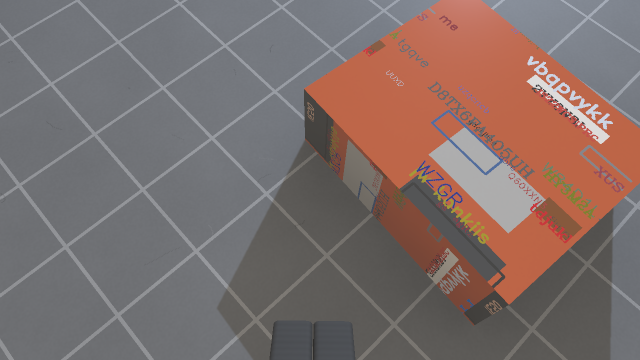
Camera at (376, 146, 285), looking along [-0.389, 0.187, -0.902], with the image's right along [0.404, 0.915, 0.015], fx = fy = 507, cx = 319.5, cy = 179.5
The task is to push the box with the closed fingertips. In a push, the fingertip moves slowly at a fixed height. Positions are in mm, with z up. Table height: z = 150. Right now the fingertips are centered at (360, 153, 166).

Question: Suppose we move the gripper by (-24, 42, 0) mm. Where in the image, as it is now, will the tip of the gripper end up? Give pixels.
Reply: (424, 180)

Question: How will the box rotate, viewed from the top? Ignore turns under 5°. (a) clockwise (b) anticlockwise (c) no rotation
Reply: c
